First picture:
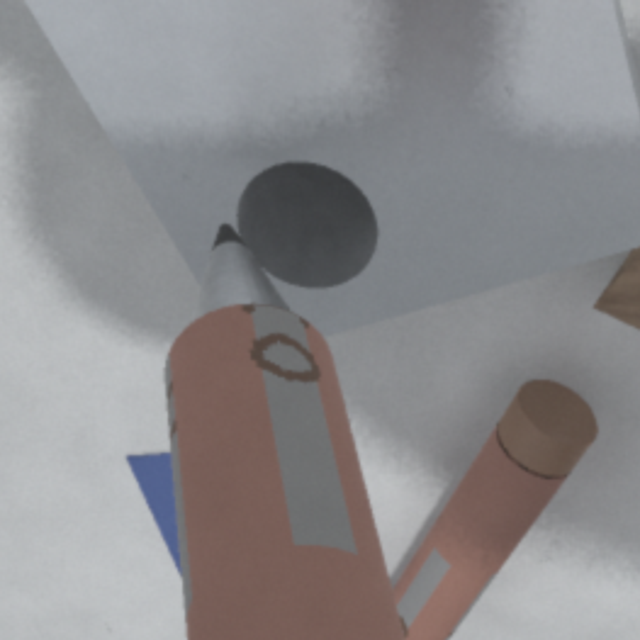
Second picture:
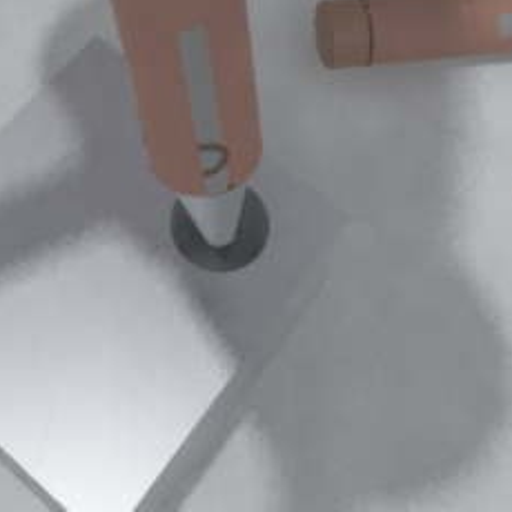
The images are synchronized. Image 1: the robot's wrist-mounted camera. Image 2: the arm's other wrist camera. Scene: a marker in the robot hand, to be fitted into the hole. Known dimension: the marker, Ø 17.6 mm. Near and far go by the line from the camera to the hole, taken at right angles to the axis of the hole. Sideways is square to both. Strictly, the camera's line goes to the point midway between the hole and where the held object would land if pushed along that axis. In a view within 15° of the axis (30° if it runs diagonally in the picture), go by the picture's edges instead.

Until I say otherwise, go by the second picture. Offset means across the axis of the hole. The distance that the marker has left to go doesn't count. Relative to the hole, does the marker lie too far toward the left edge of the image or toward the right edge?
It lies too far toward the right edge.
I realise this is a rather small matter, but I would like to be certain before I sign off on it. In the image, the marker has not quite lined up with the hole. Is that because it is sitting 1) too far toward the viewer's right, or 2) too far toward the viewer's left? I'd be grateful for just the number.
1
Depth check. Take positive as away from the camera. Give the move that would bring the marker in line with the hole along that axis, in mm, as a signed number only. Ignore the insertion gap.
+10
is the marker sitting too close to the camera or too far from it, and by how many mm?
too close to the camera, 10 mm
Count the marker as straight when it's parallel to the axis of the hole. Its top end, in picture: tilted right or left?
left
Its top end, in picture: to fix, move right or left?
right
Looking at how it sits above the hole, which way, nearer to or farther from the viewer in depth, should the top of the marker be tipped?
Toward the viewer
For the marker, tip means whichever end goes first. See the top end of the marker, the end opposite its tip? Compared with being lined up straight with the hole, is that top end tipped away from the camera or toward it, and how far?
Away from the camera, 11 degrees.
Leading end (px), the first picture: (226, 229)
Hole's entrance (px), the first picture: (307, 228)
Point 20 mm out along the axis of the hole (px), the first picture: (288, 316)
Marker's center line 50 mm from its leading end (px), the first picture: (273, 504)
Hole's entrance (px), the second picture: (219, 223)
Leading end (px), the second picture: (223, 256)
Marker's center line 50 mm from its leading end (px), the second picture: (189, 59)
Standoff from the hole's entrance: 10 mm
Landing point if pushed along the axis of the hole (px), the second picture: (221, 275)
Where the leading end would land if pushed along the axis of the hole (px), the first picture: (238, 190)
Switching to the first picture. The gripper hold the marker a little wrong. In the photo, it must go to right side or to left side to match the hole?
Right side
